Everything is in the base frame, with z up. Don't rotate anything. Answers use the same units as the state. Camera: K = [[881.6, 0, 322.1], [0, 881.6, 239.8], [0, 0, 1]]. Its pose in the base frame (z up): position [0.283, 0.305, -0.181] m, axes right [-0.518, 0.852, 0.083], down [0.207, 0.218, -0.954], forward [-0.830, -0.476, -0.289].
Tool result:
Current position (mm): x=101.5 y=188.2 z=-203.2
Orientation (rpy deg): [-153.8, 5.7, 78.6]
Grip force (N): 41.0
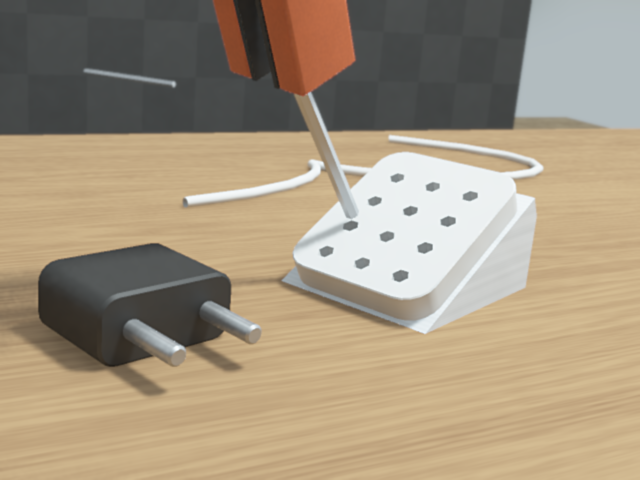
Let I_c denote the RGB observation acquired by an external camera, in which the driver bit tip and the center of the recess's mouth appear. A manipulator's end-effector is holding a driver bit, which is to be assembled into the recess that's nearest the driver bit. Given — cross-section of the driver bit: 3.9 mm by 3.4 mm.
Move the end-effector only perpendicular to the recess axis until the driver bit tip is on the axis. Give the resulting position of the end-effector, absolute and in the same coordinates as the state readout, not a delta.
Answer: x=103.2 y=188.1 z=-204.1
